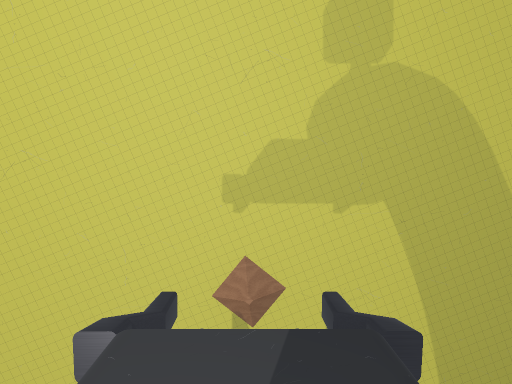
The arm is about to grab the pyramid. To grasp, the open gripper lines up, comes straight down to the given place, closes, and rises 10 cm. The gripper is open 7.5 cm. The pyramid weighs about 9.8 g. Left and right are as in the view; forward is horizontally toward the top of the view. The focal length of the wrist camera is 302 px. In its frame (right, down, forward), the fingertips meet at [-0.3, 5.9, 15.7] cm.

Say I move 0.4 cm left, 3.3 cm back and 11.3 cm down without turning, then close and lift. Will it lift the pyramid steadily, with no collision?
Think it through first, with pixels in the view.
Open fingertips: [203, 283] and [287, 283]
Their height above the table: 0.6 cm
Way in: clear.
The fingers overlap it by 1.3 cm from their tips.
They meet a corner or a slope.
That's too steep for friction to hold.
Answer: No.
